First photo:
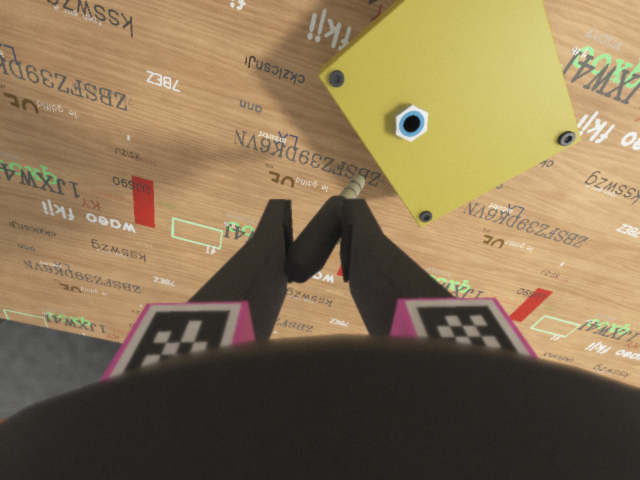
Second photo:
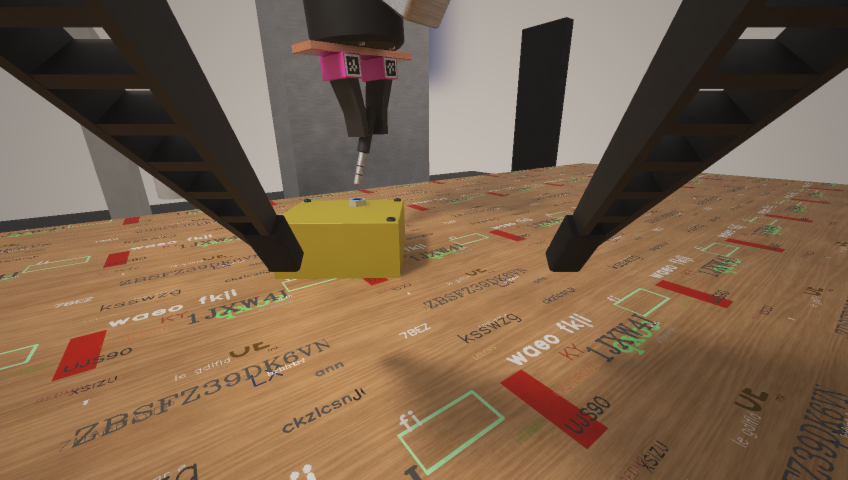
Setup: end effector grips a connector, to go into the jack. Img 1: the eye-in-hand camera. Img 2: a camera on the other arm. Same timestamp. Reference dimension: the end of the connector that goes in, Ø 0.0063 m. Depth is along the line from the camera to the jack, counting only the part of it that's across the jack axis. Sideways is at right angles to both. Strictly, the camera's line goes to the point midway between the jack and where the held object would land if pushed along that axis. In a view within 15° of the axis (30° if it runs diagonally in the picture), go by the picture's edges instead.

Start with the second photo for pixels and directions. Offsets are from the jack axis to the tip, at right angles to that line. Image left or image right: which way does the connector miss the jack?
Image right
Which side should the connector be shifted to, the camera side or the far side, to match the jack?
The camera side, 30.8 mm.
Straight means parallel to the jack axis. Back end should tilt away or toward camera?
toward
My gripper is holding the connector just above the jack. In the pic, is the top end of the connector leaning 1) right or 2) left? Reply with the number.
1
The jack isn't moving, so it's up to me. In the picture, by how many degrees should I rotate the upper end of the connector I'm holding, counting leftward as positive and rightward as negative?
14°
